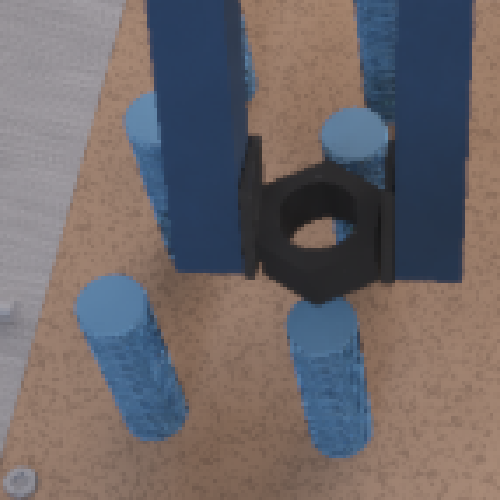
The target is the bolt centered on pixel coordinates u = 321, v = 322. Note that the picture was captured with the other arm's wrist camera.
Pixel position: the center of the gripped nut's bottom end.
(326, 250)
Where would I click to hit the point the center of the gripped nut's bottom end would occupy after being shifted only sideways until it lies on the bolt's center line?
(320, 319)
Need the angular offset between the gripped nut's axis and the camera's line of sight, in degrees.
35 degrees
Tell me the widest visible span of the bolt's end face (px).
72 px
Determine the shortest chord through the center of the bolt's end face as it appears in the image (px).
62 px
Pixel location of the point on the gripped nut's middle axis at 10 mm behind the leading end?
(318, 215)
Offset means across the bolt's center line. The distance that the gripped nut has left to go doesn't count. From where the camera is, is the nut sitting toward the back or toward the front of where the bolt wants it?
back
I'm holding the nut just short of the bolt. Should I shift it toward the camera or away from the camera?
I should shift it toward the camera.
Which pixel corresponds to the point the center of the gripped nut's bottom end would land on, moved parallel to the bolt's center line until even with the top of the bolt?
(327, 253)
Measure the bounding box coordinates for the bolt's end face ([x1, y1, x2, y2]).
[285, 291, 357, 354]
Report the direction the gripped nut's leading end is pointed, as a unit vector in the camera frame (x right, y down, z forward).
[0.03, 0.55, 0.84]
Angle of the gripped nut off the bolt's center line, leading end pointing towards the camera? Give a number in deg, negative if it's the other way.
+4
